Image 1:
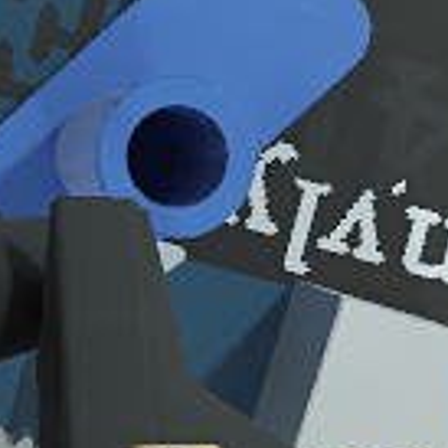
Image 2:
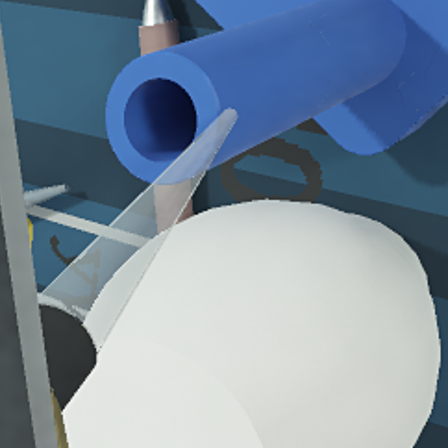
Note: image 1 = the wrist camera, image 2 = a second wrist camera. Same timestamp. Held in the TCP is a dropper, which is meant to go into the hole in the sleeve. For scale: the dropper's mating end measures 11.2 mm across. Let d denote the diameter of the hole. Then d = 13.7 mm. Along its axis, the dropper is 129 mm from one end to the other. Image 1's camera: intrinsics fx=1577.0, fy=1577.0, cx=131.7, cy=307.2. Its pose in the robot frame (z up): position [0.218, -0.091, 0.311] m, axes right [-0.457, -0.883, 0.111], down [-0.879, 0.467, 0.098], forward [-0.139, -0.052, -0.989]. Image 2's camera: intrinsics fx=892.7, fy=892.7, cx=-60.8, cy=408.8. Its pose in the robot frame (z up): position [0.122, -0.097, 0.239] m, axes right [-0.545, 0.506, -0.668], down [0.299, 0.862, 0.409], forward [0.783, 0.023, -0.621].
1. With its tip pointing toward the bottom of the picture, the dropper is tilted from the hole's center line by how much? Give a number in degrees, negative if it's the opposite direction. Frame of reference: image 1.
1

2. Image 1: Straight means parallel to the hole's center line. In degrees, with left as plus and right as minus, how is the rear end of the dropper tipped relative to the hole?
+21°

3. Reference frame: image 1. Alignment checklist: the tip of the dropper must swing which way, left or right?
left

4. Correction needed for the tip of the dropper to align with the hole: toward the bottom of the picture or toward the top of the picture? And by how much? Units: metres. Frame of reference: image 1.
up, 0.0129 m

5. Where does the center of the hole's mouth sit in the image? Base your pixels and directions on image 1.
(177, 156)

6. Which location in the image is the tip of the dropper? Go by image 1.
(177, 254)

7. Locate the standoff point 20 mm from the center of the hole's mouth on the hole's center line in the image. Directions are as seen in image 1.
(200, 157)

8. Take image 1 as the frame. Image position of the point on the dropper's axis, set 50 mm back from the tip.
(70, 274)

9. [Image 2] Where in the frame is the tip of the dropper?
(230, 114)

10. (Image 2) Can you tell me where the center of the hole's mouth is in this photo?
(159, 121)

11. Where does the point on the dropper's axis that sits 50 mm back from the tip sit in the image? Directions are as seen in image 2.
(67, 325)

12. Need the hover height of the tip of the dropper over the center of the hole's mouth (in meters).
0.0005 m

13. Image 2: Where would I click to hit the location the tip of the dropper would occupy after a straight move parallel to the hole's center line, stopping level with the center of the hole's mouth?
(232, 114)

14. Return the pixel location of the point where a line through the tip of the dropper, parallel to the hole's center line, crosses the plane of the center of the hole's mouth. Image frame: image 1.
(176, 254)
